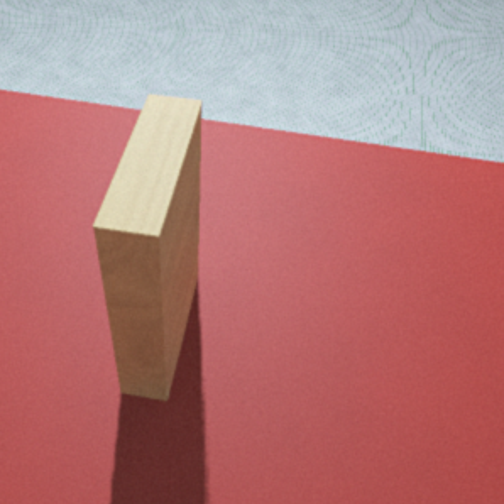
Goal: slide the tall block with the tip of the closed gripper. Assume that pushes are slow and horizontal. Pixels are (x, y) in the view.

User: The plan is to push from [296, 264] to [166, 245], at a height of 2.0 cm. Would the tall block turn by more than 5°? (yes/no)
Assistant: yes
